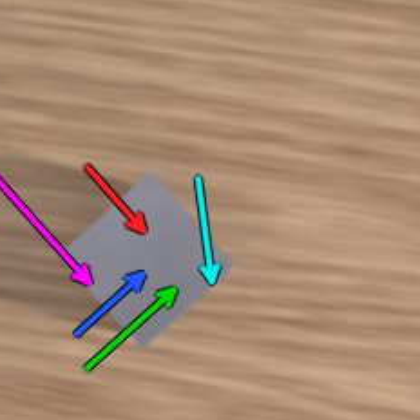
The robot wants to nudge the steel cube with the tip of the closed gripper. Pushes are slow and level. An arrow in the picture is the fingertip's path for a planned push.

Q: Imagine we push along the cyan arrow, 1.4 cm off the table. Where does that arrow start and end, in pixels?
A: From [198, 178] to [211, 281]

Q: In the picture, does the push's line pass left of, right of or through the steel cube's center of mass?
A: Right of it

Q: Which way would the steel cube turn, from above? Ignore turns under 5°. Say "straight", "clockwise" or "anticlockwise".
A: clockwise
